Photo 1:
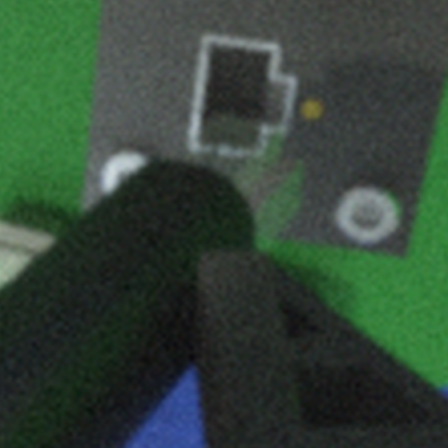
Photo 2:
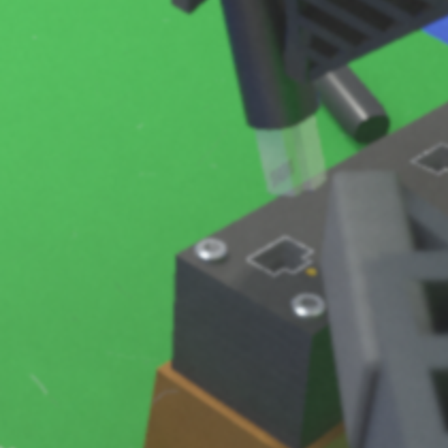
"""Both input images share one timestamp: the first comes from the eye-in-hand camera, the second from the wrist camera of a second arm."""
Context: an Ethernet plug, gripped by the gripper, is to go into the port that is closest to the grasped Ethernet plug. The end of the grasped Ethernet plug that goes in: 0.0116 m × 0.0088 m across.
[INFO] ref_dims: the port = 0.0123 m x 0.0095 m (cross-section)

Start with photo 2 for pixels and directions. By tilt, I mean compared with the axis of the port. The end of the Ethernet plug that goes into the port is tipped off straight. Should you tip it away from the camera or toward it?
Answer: away
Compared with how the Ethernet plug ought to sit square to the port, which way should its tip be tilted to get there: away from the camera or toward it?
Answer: Away from the camera
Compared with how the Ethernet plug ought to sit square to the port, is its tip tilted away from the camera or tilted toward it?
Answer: Toward it
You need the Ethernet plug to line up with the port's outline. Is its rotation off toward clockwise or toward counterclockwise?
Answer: It's off toward counterclockwise.
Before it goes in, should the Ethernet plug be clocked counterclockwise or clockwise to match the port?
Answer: clockwise
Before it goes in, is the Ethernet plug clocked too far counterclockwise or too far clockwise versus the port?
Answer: counterclockwise
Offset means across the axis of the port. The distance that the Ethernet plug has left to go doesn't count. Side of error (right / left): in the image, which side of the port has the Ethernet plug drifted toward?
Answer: Right
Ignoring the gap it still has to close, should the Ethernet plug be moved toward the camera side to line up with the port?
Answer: No
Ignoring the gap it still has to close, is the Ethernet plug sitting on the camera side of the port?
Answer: Yes
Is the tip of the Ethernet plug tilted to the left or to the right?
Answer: The tip is tilted to the right.
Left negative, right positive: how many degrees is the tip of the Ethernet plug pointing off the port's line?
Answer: 16°
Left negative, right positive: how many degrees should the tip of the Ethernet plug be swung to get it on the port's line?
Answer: -16°
